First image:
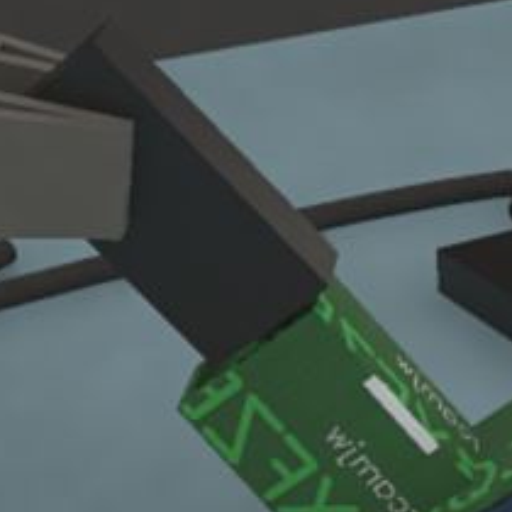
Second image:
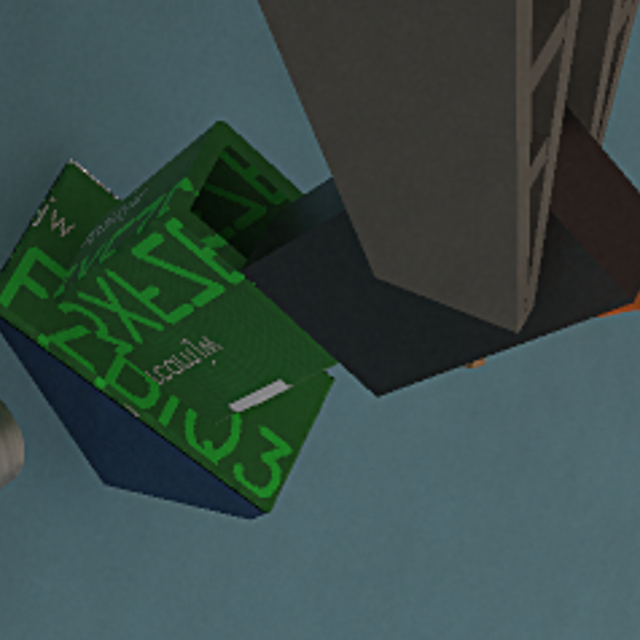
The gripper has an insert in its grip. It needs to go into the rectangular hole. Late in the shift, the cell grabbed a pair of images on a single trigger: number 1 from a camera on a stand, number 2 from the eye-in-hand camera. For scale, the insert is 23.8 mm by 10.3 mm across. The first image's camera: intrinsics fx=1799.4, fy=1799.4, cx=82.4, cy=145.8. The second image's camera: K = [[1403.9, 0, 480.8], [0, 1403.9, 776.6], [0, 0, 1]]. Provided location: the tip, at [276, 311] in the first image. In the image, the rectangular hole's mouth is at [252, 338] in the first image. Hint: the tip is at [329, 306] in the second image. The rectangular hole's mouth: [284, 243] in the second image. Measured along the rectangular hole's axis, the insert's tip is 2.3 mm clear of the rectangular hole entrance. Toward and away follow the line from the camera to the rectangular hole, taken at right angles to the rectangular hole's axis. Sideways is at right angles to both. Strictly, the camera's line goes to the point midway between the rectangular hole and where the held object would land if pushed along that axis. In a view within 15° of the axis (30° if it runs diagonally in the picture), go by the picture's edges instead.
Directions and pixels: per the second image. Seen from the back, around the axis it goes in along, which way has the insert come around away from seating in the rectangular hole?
Clockwise

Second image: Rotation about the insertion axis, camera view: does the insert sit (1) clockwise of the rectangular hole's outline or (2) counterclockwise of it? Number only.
1

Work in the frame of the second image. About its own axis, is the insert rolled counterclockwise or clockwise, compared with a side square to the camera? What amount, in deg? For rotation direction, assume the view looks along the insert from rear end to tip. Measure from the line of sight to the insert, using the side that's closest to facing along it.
counterclockwise, 27 degrees

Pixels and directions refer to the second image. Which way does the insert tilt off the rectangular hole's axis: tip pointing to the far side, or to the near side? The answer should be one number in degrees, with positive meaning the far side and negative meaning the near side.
4

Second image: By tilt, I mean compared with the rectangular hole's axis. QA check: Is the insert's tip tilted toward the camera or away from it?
The tip is tilted 4° away from the camera.

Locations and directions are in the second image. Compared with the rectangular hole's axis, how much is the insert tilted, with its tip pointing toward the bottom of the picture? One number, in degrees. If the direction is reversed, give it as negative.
-1
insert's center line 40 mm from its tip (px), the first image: [94, 125]
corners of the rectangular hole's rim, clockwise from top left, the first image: [203, 364], [317, 279], [305, 310], [188, 397]
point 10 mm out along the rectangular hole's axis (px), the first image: [210, 291]
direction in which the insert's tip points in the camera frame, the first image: [0.69, 0.71, 0.14]
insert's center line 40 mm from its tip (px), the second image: [519, 213]
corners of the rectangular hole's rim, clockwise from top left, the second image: [226, 142], [371, 274], [339, 339], [189, 209]
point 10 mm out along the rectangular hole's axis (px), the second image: [326, 216]
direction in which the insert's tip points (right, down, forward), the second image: [-0.60, -0.02, 0.80]
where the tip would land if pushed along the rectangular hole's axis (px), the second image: [319, 311]
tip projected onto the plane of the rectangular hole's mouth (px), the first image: [286, 322]

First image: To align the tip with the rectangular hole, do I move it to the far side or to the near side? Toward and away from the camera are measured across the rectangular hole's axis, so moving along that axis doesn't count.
far side

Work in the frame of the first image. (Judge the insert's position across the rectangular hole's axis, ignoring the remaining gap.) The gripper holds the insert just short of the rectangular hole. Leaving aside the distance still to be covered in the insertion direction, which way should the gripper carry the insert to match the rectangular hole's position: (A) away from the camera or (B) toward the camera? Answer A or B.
A

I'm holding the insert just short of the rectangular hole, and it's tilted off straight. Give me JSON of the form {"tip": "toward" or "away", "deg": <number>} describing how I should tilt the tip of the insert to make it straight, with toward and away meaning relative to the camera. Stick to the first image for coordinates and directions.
{"tip": "toward", "deg": 4}

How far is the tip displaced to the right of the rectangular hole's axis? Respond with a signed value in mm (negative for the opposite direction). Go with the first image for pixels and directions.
5.6

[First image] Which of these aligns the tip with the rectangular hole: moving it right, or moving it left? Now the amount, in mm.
left, 5.6 mm
